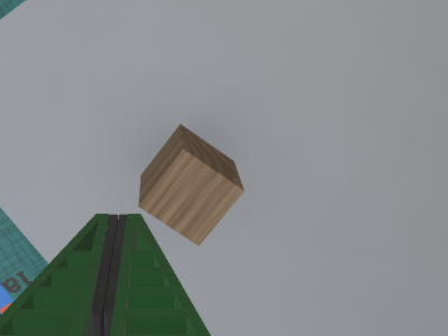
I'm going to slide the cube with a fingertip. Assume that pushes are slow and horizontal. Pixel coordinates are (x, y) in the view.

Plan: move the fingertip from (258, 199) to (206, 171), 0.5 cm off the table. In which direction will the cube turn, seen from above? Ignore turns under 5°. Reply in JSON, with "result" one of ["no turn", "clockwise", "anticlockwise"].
{"result": "anticlockwise"}
